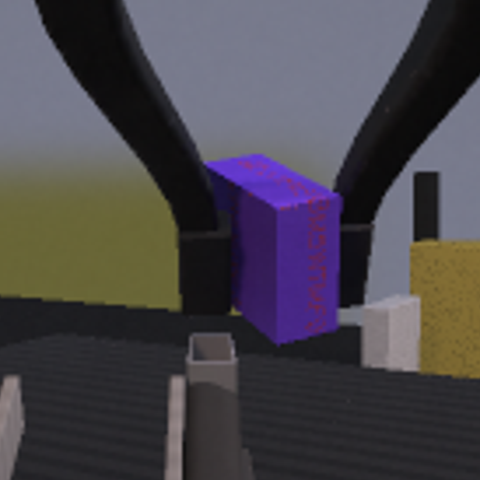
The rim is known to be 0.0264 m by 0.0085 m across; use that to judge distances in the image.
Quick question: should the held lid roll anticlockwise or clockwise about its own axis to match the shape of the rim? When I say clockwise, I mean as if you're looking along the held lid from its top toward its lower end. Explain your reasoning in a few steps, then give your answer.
Across its lower end, its midline runs from (239, 314) to (296, 300)
Matched to the rim, that would run from (235, 308) to (300, 306)
So it's rolled about 24° anticlockwise
So: Clockwise
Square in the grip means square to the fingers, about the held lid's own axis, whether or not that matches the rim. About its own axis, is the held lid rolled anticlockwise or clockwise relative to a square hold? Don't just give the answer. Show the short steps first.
Across its lower end, its midline runs from (239, 314) to (296, 300)
Square in the fingers, that would run from (235, 309) to (300, 305)
So it's rolled about 21° anticlockwise
So: Anticlockwise
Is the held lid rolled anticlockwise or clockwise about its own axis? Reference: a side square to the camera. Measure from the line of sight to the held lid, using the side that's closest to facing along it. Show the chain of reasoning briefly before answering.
Across its lower end, its midline runs from (239, 314) to (296, 300)
Square to the camera, that would run from (235, 307) to (300, 307)
So it's rolled about 28° anticlockwise
So: Anticlockwise
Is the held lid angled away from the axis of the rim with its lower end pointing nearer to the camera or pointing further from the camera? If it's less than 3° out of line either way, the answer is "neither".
Further
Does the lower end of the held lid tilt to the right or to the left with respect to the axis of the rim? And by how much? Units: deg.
0°
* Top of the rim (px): (211, 347)
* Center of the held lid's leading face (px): (268, 307)
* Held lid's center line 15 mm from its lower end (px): (267, 238)
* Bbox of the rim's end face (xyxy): [188, 334, 236, 363]
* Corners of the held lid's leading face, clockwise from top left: (206, 285), (261, 273), (337, 331), (276, 346)
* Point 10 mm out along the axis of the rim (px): (210, 295)
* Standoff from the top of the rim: 5.5 mm
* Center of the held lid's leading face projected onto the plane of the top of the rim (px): (268, 334)
